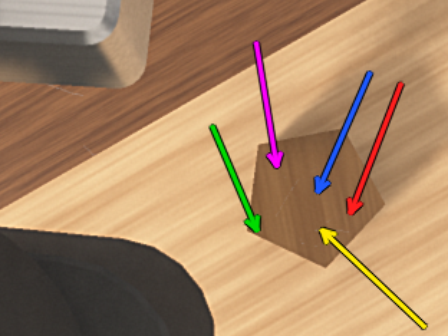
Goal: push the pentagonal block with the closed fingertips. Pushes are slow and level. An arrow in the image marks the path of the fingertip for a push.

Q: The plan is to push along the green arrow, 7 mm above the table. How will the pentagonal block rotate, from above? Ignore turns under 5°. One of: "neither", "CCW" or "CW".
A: CCW
